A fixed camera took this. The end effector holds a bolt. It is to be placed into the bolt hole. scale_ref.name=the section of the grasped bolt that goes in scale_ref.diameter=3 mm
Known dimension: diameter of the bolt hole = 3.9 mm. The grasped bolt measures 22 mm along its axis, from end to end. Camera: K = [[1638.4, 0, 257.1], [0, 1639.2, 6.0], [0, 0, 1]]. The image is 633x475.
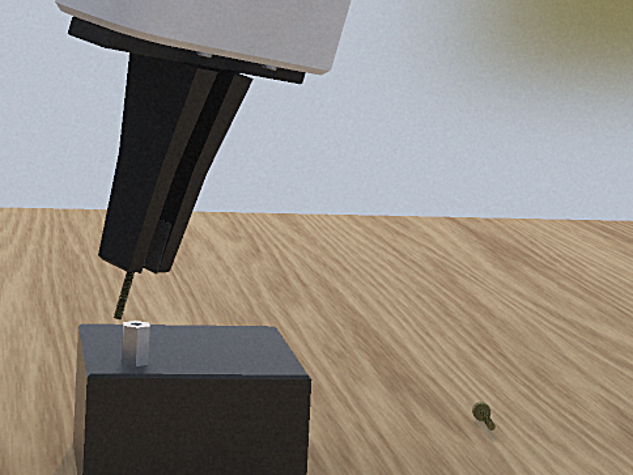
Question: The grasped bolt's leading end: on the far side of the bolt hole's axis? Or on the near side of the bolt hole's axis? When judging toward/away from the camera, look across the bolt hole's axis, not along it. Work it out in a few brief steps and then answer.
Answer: Bottom at (117, 318), bolt hole at (136, 324)
Gap along the axis ≈ 2.8 mm
Pushed straight in, it lands at (117, 326)
Its miss has a component of 3.4 px to the near side
Scale that way ≈ 0.71 px/mm
Offset = 3.4 / 0.71 = 4.8 mm
Answer: Near side

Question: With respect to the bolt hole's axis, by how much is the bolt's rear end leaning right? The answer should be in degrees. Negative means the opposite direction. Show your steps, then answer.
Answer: Bottom at (117, 318)
10 mm back along its center line: (125, 289)
If it were straight, that would be at (118, 288)
The difference has a component of 7.0 px right
At about 3.06 px/mm, that's 7.0 / 3.06 = 2.3 mm
Its rear end leans asin(2.3 / 10) = 13° that way, so its bottom points left
Answer: 13

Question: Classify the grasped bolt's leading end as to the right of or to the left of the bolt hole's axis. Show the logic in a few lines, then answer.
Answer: Bottom at (117, 318), bolt hole at (136, 324)
Gap along the axis ≈ 2.8 mm
Pushed straight in, it lands at (117, 326)
Its miss has a component of 19.3 px left
Scale that way ≈ 3.04 px/mm
Offset = 19.3 / 3.04 = 6.3 mm
Answer: Left
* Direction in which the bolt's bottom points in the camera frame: [-0.28, 0.96, 0.03]
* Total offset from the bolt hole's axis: 8.0 mm
